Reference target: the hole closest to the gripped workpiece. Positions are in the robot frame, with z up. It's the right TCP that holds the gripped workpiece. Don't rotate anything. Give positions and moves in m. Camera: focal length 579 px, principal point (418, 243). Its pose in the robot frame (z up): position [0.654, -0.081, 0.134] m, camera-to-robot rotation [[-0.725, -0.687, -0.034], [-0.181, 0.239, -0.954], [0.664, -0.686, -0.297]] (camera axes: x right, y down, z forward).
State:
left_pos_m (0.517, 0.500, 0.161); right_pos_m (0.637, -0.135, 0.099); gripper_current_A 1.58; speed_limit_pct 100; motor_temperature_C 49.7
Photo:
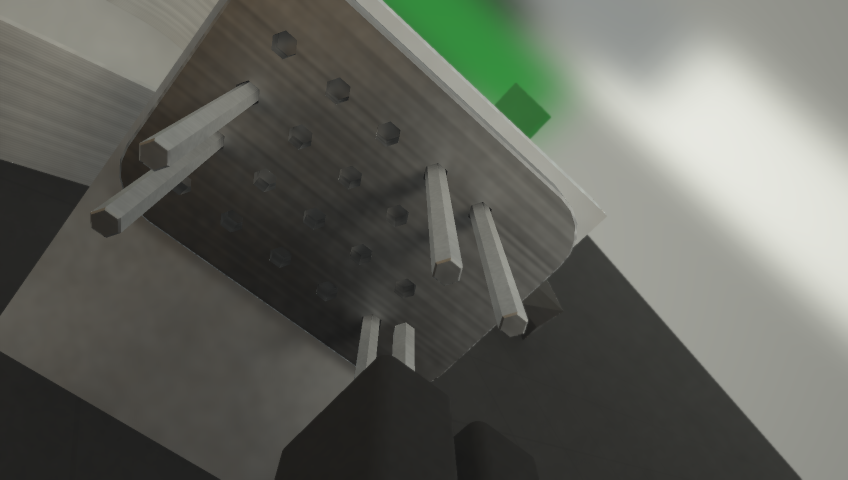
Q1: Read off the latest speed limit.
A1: 100%
